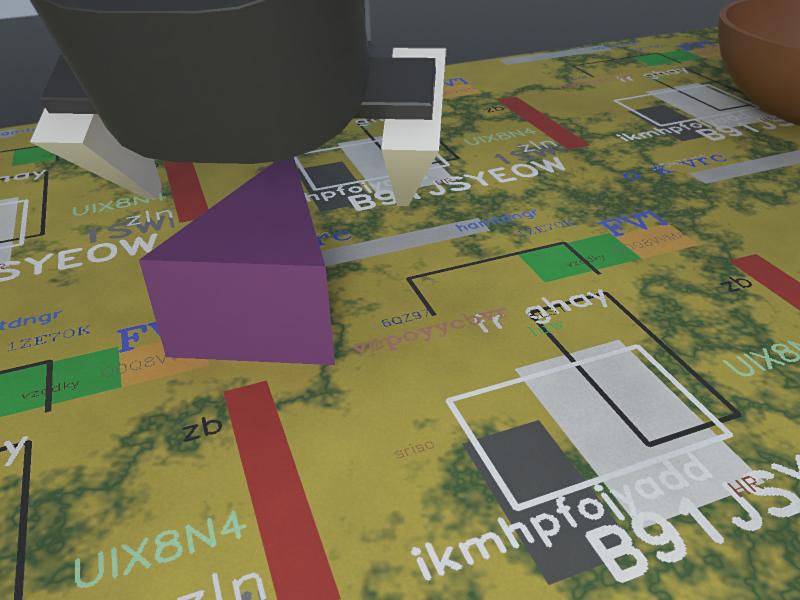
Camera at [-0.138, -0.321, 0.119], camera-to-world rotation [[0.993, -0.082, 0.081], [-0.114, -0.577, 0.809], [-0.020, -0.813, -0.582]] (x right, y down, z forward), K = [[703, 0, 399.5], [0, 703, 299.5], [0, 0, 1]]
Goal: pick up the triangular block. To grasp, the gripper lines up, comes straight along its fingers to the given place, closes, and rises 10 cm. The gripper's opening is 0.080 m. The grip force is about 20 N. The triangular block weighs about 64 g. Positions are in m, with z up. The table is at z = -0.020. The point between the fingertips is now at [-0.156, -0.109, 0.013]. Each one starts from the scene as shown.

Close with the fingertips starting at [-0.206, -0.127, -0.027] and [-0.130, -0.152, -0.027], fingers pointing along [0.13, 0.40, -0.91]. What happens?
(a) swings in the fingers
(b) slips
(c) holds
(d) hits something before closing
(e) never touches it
d

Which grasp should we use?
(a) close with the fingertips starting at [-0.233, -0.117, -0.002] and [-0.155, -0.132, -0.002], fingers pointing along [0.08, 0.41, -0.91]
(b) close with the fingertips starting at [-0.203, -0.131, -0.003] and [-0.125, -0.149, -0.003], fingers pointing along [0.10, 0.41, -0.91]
(b)

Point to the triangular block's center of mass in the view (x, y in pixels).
[262, 266]

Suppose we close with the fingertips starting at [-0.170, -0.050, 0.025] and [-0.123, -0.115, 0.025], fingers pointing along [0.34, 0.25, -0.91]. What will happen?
The fingers miss it, and close on air.

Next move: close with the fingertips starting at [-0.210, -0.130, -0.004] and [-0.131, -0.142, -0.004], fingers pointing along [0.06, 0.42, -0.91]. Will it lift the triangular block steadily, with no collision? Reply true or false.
true

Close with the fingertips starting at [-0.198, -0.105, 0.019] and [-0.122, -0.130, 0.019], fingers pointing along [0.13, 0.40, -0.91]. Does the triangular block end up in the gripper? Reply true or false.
false

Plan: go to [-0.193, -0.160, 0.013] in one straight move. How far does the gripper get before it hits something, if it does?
About 0.041 m
